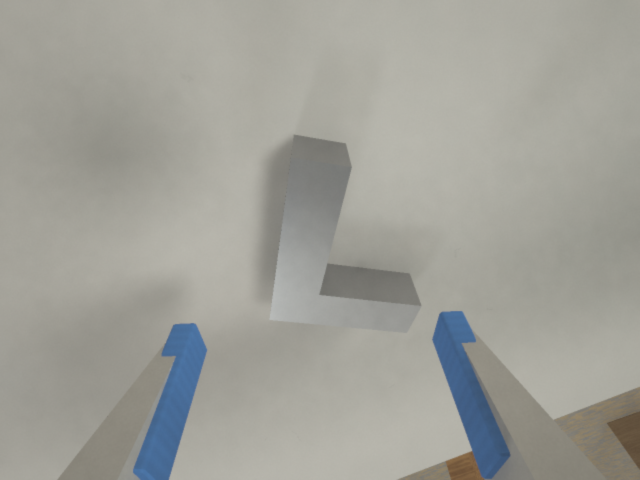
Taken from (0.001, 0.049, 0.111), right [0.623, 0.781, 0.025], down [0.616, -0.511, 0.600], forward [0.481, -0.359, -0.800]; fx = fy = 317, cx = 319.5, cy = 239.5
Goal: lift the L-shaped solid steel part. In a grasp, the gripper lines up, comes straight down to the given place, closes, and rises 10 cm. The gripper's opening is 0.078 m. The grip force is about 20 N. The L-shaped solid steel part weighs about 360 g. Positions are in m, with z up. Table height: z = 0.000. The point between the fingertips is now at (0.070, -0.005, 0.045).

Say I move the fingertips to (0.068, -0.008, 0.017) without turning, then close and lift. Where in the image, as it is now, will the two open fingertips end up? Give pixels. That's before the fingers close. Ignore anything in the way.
(212, 279) and (404, 270)

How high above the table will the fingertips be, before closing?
0.017 m

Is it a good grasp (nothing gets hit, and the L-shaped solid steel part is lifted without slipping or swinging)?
Yes

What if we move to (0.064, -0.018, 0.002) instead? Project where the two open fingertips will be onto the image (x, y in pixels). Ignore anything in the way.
(197, 261) and (370, 253)

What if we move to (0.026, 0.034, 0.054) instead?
(137, 198) and (527, 179)
